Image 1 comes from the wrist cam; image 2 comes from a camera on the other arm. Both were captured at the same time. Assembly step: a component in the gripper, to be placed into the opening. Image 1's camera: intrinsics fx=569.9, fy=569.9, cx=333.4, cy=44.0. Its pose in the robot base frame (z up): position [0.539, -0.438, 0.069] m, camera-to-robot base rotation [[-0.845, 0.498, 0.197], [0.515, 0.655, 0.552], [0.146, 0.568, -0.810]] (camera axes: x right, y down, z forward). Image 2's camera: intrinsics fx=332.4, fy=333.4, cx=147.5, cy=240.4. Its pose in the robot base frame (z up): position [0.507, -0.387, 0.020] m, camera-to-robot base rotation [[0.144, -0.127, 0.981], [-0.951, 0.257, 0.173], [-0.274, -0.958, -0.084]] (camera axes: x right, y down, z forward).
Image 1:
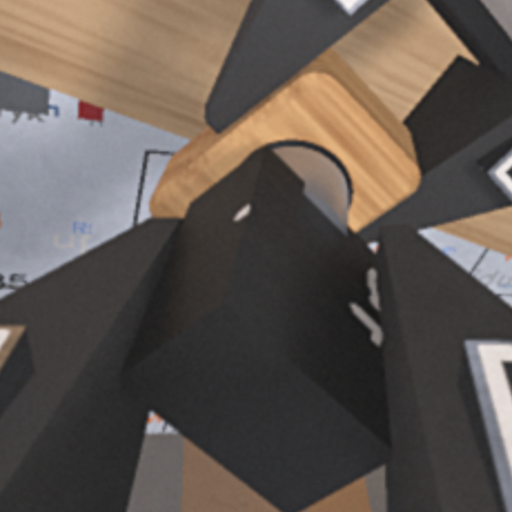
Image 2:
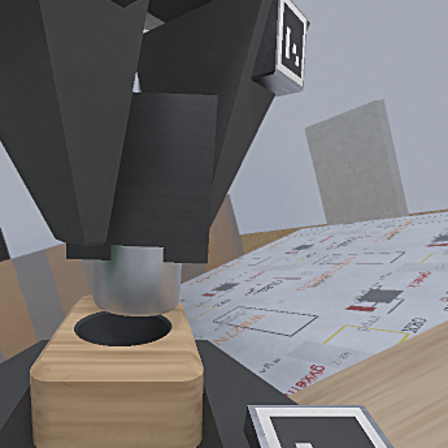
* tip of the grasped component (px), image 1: x=293, y=192
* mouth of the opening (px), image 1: x=293, y=191
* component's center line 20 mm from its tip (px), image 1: x=281, y=271
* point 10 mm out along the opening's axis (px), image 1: x=289, y=226
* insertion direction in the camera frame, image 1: [0.00, -0.36, 0.93]
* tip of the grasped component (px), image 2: x=136, y=301
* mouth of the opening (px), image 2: x=123, y=325
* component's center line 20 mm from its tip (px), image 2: x=139, y=212
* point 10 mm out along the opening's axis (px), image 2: x=123, y=284
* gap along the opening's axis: 7.0 mm
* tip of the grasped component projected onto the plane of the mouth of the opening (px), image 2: x=136, y=331
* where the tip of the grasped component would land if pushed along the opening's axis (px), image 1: x=296, y=169

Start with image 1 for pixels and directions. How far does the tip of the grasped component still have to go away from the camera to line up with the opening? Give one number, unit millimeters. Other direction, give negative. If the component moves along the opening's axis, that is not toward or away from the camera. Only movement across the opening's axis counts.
5.0

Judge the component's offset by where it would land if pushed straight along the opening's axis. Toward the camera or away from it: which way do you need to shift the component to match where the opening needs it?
Away
